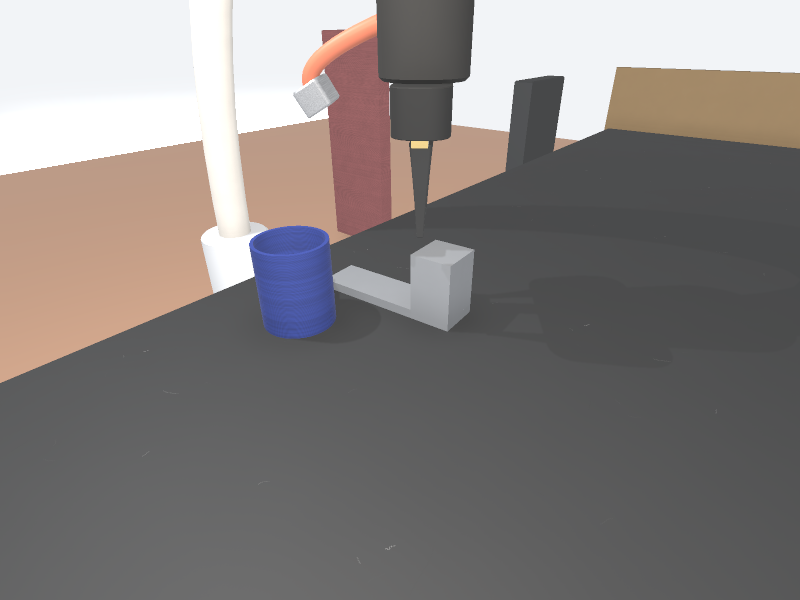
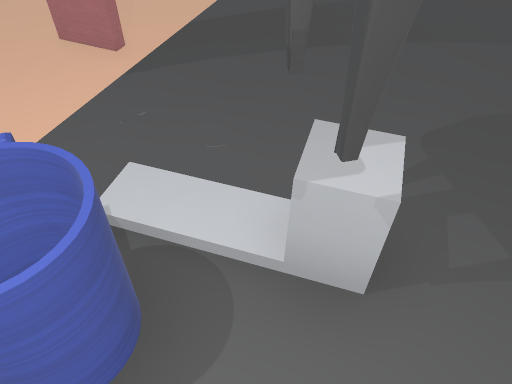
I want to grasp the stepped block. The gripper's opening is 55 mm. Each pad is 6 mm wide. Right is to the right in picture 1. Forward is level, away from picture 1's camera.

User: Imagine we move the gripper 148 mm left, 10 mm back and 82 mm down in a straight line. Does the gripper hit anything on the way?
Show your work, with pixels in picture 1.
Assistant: Path of the gripper's tip: [421, 224] to [276, 305]
Height above the table: 99 mm to 18 mm
After 105 mm, a finger hits the mug at [312, 250].
Answer: Yes
